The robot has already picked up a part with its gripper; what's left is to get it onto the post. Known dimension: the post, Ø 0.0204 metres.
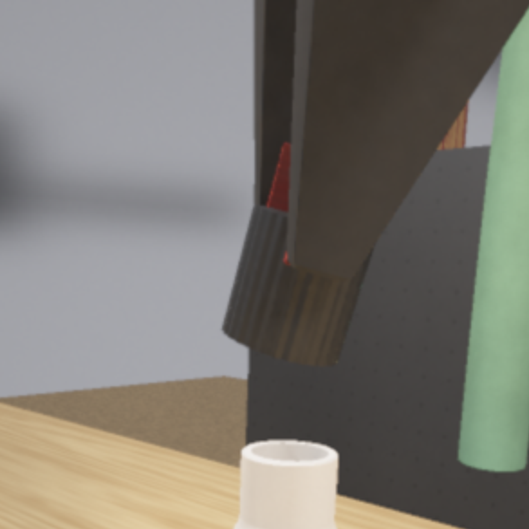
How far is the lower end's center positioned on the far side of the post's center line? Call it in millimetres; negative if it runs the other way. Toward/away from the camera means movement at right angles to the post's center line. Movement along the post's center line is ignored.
+6
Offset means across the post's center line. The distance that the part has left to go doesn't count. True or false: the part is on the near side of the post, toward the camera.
False
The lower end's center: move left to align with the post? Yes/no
No
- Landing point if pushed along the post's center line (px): (276, 444)
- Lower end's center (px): (280, 344)
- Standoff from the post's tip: 22 mm
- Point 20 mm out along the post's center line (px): (294, 357)
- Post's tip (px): (290, 451)
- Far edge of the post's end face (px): (290, 441)
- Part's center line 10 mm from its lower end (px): (293, 299)
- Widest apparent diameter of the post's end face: 92 px
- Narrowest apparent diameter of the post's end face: 22 px
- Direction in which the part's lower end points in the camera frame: [-0.28, 0.91, 0.30]
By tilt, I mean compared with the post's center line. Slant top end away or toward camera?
away
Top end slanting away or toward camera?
toward
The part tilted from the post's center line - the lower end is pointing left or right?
Left
